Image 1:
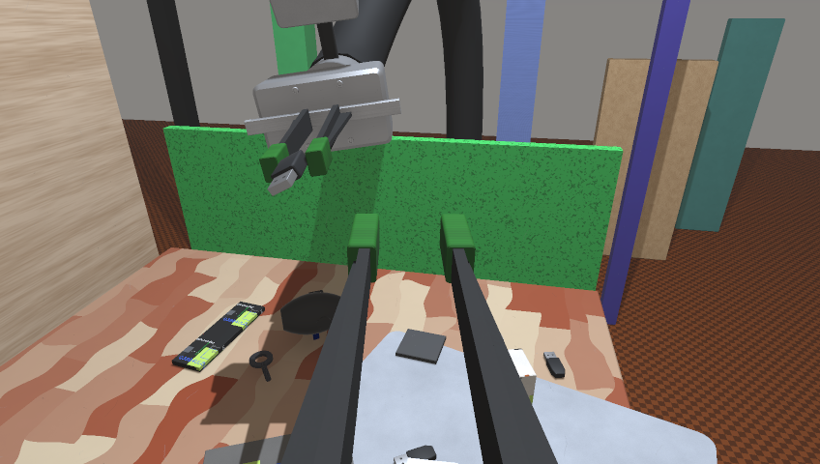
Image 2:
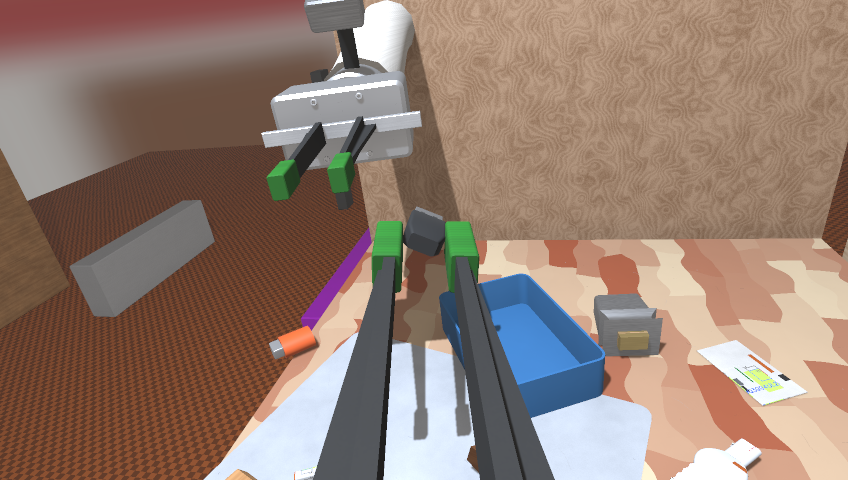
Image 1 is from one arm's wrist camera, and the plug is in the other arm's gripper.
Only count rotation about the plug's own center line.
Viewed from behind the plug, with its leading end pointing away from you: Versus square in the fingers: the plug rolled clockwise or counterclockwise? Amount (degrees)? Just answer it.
Clockwise, 21°
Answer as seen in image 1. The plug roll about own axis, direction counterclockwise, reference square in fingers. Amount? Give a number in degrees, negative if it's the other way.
21
